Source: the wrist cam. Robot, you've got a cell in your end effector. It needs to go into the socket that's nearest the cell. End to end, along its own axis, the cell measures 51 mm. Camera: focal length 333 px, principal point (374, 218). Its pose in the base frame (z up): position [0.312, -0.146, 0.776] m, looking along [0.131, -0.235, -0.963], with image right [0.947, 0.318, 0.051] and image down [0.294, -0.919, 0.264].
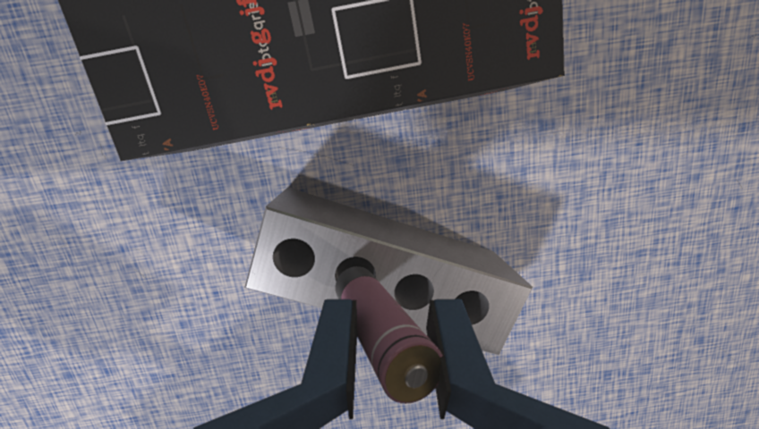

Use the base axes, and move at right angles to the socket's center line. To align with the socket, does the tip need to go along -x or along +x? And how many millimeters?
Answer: -x, 0.3 mm

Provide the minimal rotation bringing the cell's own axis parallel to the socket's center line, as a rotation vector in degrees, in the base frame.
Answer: [9, -13, 0]

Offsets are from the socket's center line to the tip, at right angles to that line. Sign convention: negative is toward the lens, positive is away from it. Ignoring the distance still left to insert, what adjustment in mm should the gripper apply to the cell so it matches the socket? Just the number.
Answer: -1.2

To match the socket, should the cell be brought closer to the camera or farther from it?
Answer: Closer

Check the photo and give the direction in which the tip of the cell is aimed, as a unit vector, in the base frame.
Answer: [-0.22, -0.15, -0.96]

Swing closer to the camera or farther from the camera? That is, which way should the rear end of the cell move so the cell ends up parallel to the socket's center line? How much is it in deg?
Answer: Farther, 5°

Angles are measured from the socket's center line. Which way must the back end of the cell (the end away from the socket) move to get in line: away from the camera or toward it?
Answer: Away from the camera

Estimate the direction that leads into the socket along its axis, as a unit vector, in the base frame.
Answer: [0.00, 0.00, -1.00]

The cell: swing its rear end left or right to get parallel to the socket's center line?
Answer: Left

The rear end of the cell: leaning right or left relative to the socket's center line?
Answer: Right
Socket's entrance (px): (355, 275)
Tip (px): (355, 285)
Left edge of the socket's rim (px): (334, 275)
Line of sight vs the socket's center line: 25°

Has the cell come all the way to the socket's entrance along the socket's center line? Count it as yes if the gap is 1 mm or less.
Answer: No
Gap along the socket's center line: 5.6 mm
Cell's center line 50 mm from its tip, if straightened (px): (354, 397)
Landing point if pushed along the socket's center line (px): (355, 278)
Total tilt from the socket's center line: 15°
